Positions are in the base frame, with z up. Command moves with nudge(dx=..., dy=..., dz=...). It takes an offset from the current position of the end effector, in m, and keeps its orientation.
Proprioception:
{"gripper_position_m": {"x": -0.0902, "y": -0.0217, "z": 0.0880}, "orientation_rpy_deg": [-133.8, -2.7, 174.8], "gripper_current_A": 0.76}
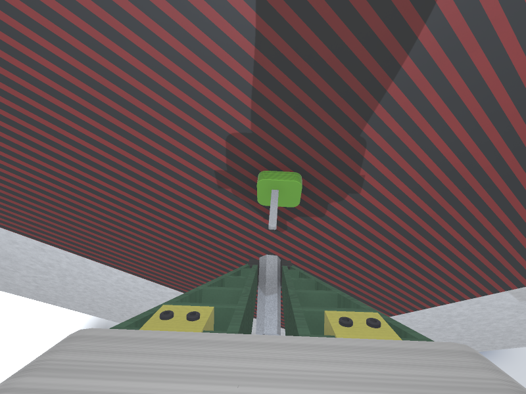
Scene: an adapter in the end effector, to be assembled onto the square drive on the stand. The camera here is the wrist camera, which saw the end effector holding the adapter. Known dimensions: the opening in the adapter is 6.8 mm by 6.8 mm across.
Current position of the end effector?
{"x": -0.0902, "y": -0.0217, "z": 0.0880}
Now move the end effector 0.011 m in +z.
nudge(dx=0.0000, dy=0.0000, dz=0.0110)
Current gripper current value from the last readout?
0.76 A
